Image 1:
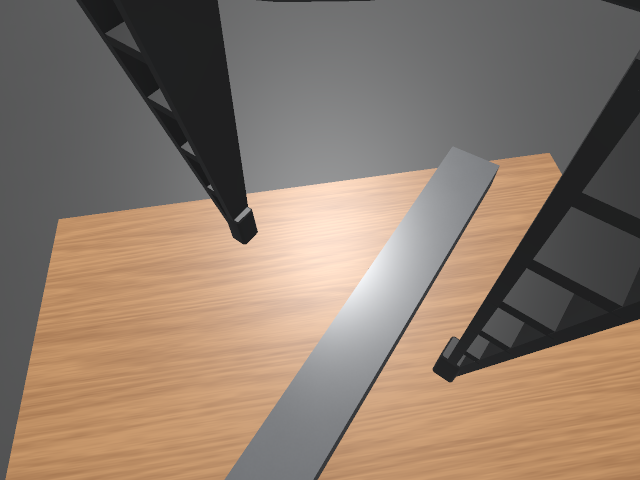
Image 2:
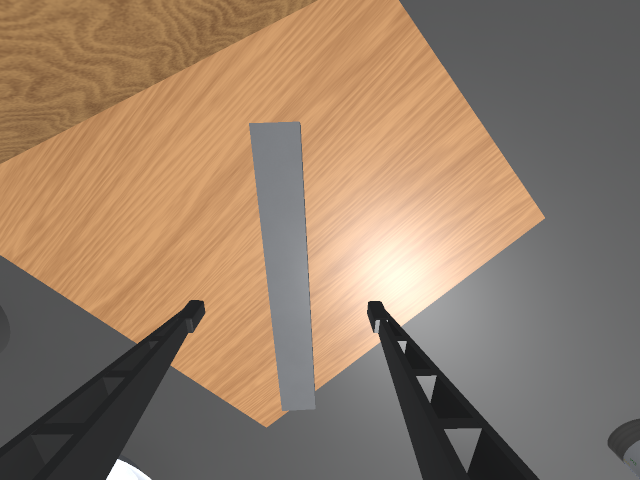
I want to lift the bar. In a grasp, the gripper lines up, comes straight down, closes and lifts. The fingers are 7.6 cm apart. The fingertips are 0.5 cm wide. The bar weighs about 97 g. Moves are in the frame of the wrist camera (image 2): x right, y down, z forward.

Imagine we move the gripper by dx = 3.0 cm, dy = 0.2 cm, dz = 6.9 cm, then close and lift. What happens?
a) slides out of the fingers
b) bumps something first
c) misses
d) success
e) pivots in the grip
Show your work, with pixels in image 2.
Open fingertips: [287, 285] and [390, 286]
Their height above the table: 0.9 cm
Way in: a finger hits the bar at [284, 287].
Answer: b

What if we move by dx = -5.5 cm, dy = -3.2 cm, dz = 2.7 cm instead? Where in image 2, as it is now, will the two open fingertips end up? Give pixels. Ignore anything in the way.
[129, 238] and [263, 240]

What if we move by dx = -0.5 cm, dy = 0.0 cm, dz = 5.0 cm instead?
[230, 287] and [346, 288]

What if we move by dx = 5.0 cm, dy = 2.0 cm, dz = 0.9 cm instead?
[313, 341] and [462, 341]

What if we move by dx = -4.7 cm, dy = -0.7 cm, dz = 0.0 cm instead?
[103, 292] and [268, 293]

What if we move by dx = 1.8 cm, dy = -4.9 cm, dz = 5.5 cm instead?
[268, 213] and [379, 215]

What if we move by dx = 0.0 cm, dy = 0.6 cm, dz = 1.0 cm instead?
[213, 313] and [363, 314]
